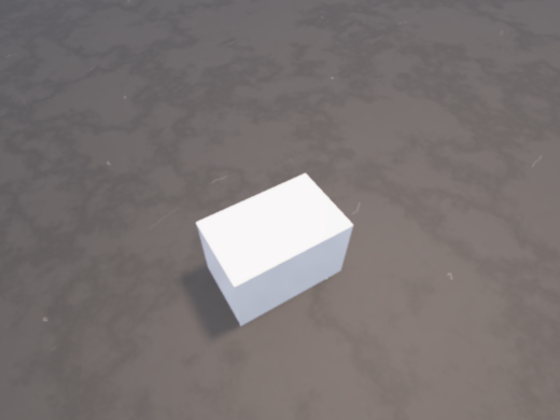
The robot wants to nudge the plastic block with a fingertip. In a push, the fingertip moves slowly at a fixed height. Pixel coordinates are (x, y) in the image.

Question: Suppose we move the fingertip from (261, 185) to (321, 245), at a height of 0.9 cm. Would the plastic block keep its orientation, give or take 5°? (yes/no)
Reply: no
